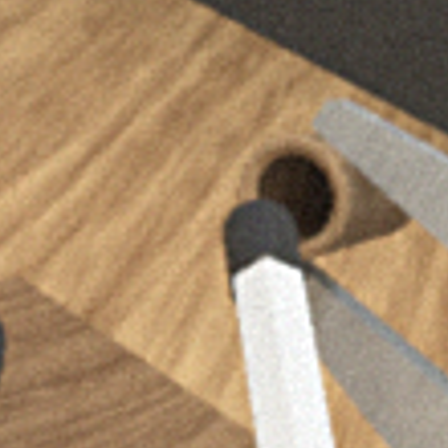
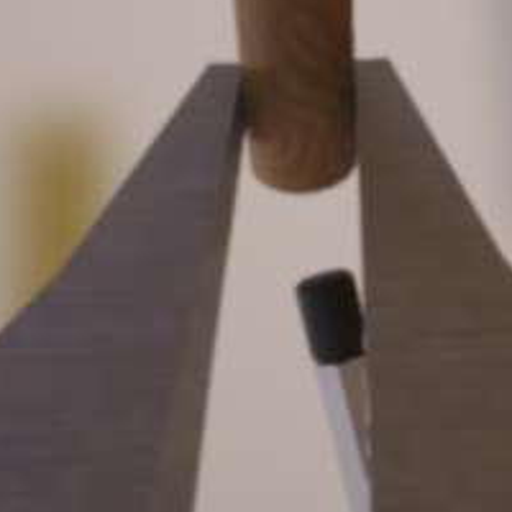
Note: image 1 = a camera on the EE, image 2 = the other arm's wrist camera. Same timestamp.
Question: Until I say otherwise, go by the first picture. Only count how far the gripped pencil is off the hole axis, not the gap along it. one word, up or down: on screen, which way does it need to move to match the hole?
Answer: up
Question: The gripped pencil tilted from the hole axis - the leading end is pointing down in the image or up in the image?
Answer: up
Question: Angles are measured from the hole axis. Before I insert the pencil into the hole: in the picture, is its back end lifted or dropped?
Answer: Dropped
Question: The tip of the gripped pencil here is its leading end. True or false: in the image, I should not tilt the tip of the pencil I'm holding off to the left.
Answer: True
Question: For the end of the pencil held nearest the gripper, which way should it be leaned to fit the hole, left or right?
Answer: left
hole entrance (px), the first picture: [293, 199]
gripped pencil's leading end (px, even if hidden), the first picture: [258, 230]
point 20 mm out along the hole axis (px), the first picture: [256, 204]
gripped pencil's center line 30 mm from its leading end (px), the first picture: [283, 377]
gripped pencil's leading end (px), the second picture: [322, 276]
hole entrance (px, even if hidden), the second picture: [303, 161]
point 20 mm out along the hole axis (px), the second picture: [310, 258]
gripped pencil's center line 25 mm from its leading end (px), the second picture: [361, 426]
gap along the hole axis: 21.8 mm
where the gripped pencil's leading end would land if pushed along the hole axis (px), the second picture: [316, 170]
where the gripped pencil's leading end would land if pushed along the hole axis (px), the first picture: [297, 221]
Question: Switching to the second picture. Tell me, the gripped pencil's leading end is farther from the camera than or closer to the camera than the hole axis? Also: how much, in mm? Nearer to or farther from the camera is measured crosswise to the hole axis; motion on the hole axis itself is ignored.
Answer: closer, 2.4 mm
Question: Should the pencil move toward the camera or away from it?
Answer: away
